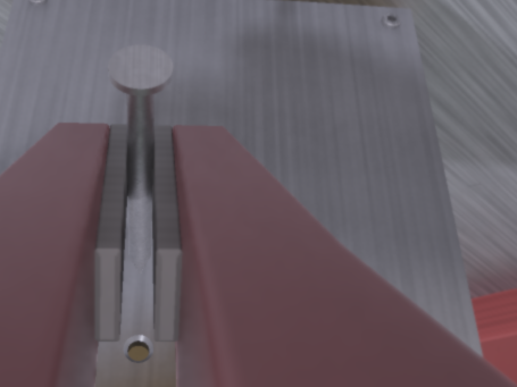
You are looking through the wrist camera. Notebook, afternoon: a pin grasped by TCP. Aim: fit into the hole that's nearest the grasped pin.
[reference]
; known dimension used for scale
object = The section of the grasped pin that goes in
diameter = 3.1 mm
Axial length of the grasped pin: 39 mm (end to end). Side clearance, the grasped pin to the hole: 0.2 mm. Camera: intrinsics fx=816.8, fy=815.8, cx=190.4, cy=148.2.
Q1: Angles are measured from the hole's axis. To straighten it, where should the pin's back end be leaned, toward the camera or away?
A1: It should be leaned toward the camera.

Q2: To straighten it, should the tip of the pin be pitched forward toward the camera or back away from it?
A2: The tip should be pitched back away from the camera.
